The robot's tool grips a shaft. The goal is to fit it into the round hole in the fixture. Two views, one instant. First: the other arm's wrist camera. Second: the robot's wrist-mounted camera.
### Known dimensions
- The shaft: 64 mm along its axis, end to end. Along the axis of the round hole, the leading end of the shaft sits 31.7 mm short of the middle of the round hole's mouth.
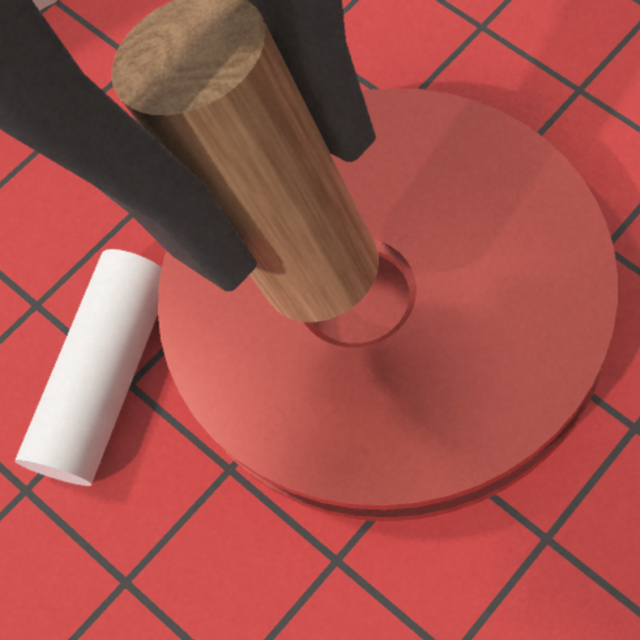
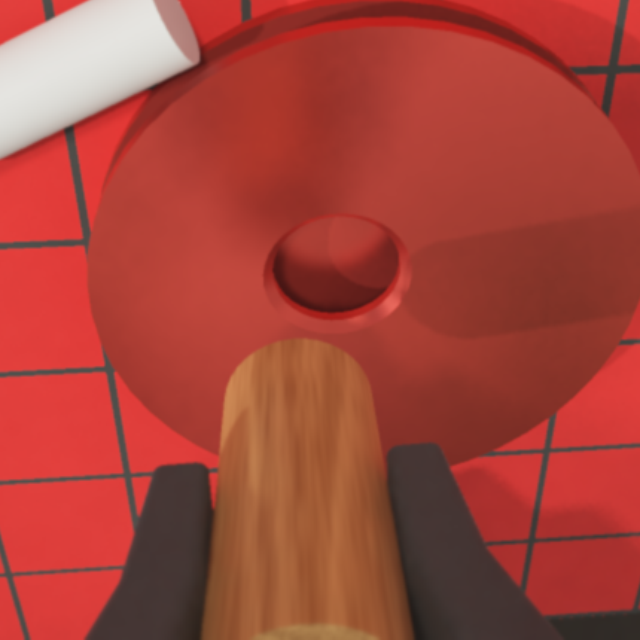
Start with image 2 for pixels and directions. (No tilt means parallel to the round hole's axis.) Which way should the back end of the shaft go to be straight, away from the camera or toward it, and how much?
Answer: Away from the camera, 12 degrees.
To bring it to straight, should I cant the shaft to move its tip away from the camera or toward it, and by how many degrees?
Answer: Tip toward the camera, 12°
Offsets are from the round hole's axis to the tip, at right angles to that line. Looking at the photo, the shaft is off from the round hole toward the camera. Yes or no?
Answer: No
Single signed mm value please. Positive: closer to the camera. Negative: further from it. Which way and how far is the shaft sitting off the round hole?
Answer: -3.4
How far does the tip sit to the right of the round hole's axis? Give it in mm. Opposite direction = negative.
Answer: -9.8
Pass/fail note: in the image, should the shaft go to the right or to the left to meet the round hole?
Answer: To the right
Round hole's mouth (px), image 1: (355, 291)
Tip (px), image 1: (320, 269)
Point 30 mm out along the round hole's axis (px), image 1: (337, 232)
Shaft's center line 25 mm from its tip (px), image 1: (278, 199)
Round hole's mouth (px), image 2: (337, 276)
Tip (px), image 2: (298, 404)
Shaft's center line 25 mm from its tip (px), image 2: (302, 494)
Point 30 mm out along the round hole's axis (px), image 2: (351, 377)
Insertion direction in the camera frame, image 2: [-0.07, -0.53, 0.85]
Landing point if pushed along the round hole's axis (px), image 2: (291, 293)
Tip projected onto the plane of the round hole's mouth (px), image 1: (342, 327)
